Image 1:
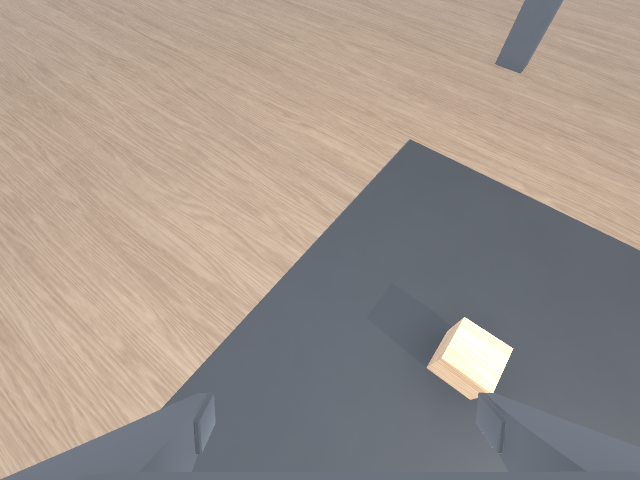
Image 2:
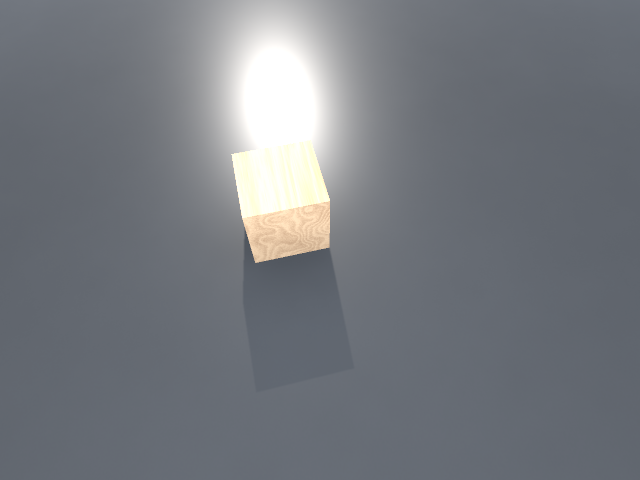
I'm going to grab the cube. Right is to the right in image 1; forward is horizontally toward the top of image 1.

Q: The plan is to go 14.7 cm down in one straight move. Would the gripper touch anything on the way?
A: Yes
